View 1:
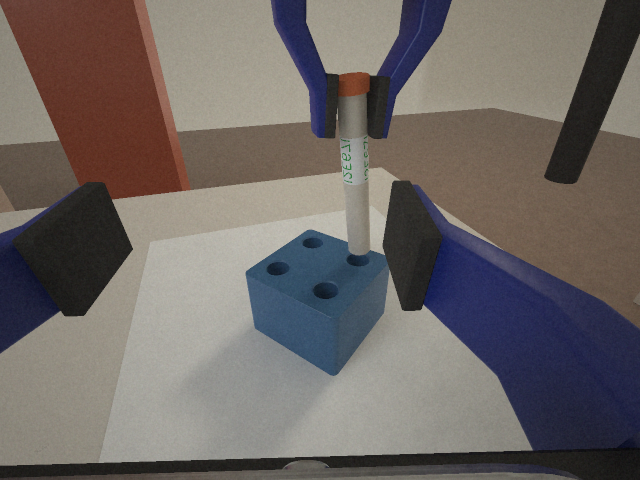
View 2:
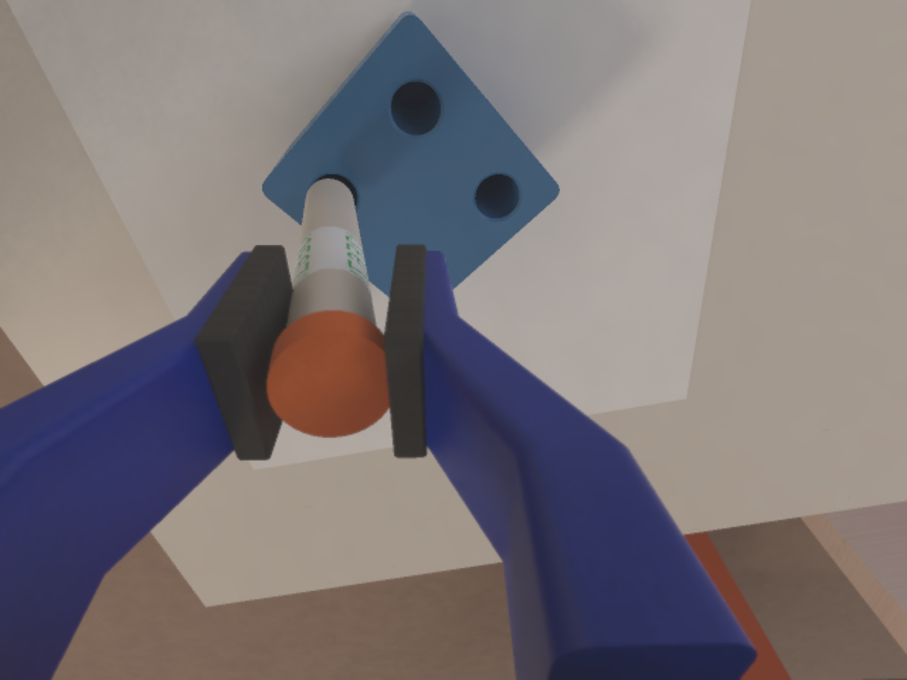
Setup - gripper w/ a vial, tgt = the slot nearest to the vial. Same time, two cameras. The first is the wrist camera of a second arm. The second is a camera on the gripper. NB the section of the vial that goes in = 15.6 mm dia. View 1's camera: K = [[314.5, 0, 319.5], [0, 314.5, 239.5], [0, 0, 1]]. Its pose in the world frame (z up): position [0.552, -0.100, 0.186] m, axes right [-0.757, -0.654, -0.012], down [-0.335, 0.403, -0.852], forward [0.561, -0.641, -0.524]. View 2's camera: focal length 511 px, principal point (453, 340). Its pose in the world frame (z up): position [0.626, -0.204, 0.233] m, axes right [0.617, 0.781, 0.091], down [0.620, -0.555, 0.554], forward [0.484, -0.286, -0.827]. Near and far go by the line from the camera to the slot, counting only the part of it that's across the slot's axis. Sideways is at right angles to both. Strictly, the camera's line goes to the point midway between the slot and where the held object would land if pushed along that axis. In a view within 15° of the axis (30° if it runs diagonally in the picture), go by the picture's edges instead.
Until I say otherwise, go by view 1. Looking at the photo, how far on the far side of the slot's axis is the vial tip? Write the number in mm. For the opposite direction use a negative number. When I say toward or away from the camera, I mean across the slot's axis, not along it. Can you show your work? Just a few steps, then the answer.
View 1: tip at (359, 249), slot at (357, 258)
View 2: tip at (330, 202), slot at (334, 198)
Let g be the gap along the axis, d the offset away from view 1's camera, and s the offset to the right in view 1
s ≈ 0.7 mm
In view 1 it looks 7.0 mm out along the axis: 0.82 g + 0.57 d = 7.0
In view 2 it looks 1.7 mm out along the axis: 0.33 g + 0.94 d + 0.08 s = 1.7
Solving: g = 9.7 mm, d = -1.7 mm
Answer: -1.7
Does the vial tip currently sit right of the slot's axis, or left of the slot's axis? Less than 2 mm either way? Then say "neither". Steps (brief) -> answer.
Tip at (359, 249), slot at (357, 258)
Gap along the axis ≈ 9.8 mm
Pushed straight in, it lands at (358, 260)
Its miss has a component of 1.0 px right
Scale that way ≈ 1.38 px/mm
Offset = 1.0 / 1.38 = 0.7 mm
Answer: neither
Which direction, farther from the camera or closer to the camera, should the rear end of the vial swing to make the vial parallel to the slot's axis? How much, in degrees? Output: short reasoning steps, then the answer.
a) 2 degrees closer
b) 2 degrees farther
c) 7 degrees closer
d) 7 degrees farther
If it were straight, the vial would be seen about 57° from end-on
It's seen about 50° from end-on
Its rear end leans 57 - 50 = 7° closer to the camera, so its tip points farther from the camera
Answer: d
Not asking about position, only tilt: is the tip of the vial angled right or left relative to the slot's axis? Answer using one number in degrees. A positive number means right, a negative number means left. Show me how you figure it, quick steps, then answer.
Tip at (359, 249)
50 mm back along its center line: (356, 186)
If it were straight, that would be at (363, 182)
The difference has a component of 7.2 px left
At about 1.62 px/mm, that's 7.2 / 1.62 = 4.4 mm
Its rear end leans asin(4.4 / 50) = 5° that way, so its tip points right
Answer: 5
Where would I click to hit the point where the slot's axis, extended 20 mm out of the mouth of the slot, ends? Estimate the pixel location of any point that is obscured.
(359, 235)
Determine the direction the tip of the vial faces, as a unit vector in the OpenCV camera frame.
[0.12, 0.79, 0.60]
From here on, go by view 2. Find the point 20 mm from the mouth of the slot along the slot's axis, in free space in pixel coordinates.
(327, 218)
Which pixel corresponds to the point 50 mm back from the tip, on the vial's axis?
(331, 250)
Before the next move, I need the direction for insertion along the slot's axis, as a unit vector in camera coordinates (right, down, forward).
[-0.09, -0.55, 0.83]
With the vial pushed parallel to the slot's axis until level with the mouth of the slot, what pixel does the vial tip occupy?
(333, 192)
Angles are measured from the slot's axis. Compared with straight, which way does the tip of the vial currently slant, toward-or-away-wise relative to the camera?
Away from the camera
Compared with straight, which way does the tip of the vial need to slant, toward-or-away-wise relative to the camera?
Toward the camera
